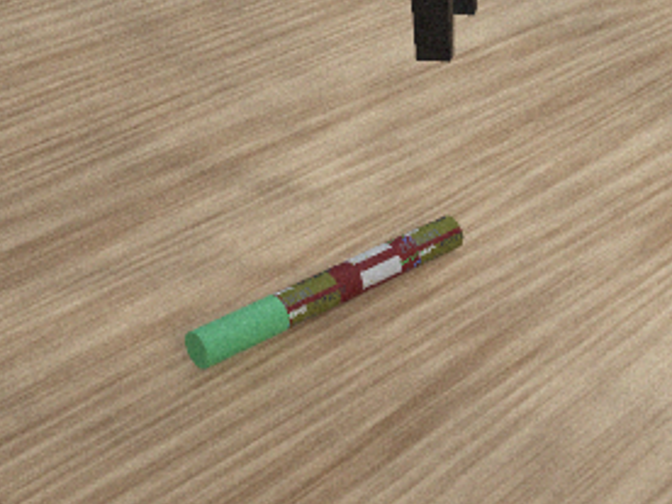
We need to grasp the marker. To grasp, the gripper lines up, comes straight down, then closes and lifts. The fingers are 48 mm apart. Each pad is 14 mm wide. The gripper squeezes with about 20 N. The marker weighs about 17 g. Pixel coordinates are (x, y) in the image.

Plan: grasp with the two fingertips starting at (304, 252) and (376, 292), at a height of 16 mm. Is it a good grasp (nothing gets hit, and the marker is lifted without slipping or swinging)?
No.
